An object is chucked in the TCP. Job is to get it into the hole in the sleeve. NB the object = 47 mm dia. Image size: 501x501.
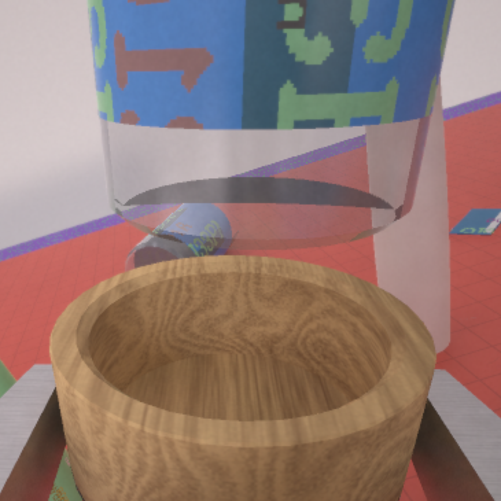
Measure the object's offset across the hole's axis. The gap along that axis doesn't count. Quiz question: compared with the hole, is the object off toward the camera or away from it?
Toward it

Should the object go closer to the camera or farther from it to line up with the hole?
Farther

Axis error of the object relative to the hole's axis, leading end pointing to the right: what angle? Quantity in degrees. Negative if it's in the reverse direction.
0
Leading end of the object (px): (254, 204)
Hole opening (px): (236, 318)
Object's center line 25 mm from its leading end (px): (262, 23)
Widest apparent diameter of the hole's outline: 306 px
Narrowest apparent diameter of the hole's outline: 146 px
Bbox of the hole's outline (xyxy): [87, 264, 393, 411]
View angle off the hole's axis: 62°
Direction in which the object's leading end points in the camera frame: [0.02, 0.87, 0.48]
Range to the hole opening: 9.4 cm
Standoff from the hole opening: 23.0 mm
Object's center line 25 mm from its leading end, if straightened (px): (262, 23)
